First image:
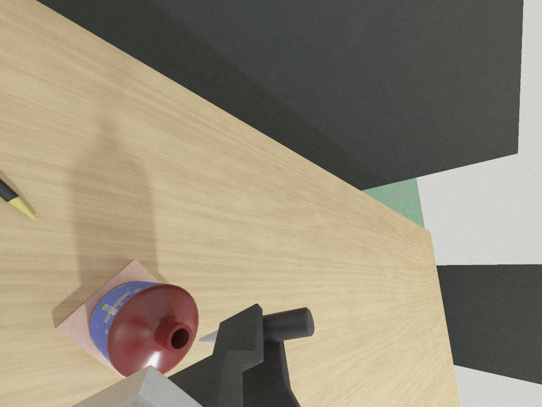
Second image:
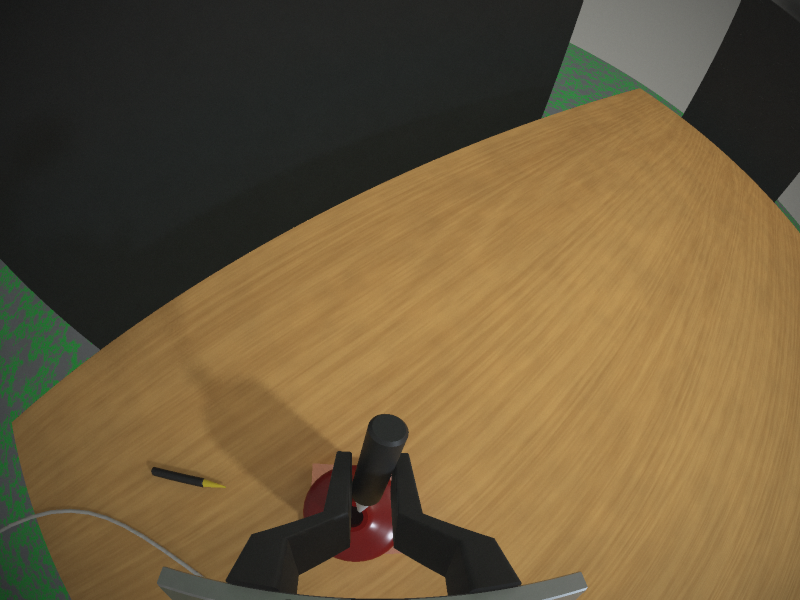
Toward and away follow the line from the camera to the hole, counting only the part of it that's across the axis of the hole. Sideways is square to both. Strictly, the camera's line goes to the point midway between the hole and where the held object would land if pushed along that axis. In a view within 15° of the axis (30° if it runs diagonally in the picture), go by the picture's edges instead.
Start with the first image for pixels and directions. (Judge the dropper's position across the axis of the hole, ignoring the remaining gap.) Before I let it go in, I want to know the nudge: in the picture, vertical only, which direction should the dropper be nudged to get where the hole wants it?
Down
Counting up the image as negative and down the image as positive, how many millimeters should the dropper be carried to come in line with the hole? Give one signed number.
+2.6 mm
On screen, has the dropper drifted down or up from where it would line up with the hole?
Up
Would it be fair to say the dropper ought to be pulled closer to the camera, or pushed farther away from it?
pulled
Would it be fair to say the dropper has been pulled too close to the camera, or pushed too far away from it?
pushed
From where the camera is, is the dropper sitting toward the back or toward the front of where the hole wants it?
back
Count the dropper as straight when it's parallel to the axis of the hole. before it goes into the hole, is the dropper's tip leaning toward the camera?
yes
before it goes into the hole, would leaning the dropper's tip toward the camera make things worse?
yes
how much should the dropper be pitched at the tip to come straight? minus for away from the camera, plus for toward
-15.2°
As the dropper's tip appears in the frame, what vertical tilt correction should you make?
Tip tilted up
